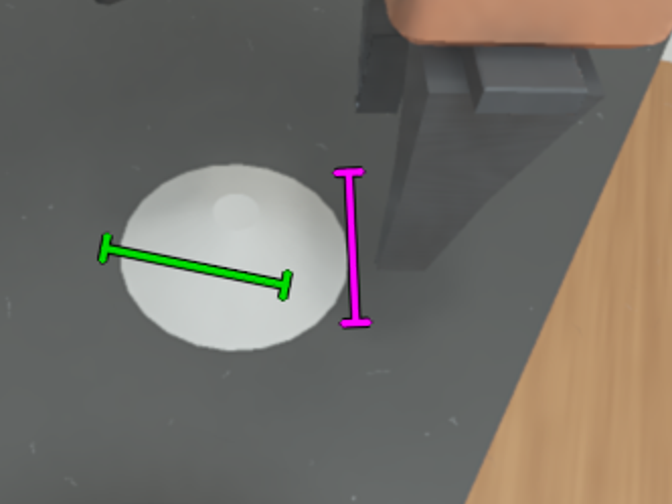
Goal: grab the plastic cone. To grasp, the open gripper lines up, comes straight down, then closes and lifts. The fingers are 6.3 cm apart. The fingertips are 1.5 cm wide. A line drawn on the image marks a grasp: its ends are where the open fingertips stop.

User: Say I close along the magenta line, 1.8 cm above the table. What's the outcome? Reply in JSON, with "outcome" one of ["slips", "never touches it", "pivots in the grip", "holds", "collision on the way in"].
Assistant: {"outcome": "never touches it"}
